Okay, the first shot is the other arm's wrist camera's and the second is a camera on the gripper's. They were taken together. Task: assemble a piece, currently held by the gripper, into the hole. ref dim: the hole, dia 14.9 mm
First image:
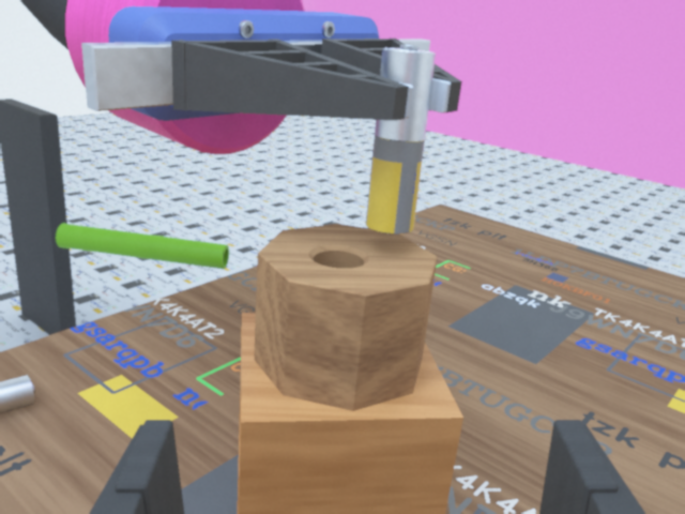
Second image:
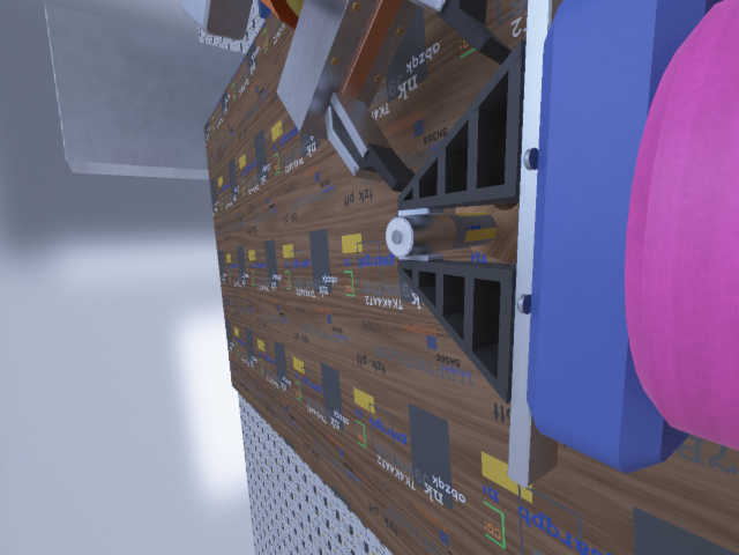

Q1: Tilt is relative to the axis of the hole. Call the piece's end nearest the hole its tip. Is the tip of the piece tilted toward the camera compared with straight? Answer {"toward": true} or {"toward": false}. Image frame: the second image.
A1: {"toward": false}
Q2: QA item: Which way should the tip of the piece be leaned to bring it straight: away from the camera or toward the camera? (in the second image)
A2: The tip should be leaned 2° toward the camera.
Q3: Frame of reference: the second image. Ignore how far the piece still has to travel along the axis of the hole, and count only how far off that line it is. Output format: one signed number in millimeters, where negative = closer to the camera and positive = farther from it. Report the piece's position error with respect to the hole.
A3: 4
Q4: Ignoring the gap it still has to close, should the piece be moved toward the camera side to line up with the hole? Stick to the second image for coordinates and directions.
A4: Yes
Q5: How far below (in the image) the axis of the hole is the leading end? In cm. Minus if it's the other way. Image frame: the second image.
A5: 1.5
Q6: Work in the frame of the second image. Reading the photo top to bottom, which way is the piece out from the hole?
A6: Toward the bottom
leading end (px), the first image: x=389, y=227
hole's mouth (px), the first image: x=339, y=256
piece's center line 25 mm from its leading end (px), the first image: x=398, y=142
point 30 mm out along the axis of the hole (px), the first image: x=347, y=154
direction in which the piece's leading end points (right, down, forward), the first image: [-0.08, 0.94, 0.33]
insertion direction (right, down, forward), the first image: [-0.08, 0.92, 0.38]
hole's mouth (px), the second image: x=504, y=192
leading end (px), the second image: x=482, y=228
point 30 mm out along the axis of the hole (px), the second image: x=458, y=190
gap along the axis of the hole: 0.8 cm
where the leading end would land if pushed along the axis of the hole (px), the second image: x=492, y=228
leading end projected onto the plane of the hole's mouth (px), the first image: x=386, y=251
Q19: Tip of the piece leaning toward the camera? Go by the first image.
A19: Yes
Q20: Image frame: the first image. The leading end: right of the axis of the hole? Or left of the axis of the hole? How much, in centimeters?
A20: 1.4 cm right
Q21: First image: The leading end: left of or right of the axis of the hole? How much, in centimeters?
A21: 1.4 cm right
